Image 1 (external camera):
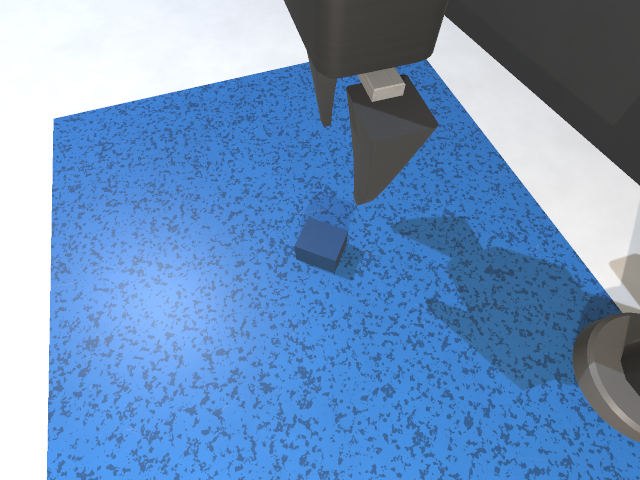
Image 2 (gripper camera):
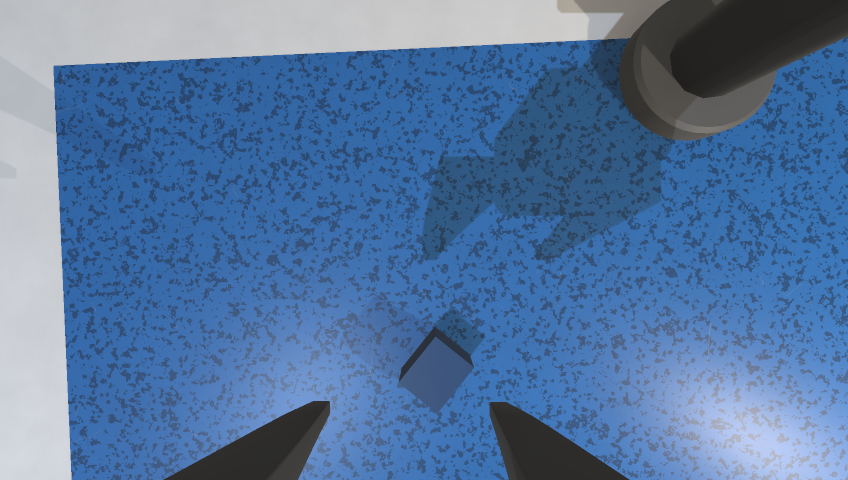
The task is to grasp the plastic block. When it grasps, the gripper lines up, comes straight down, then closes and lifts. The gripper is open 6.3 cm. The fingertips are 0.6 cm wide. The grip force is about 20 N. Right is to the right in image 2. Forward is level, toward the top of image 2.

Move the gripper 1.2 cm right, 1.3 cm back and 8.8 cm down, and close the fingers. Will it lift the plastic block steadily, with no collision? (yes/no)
yes

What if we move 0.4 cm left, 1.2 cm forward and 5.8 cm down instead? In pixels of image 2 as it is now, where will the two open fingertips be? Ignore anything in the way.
[351, 336] and [464, 336]

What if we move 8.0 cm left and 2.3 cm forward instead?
[129, 347] and [286, 348]

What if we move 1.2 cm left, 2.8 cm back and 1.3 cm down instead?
[311, 455] and [455, 456]

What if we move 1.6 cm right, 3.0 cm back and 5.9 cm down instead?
[387, 410] and [499, 411]

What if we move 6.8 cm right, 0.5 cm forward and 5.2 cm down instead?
[481, 352] and [598, 352]

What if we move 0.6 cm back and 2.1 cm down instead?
[343, 397] and [481, 398]

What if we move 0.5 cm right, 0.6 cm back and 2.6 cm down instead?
[356, 393] and [491, 393]
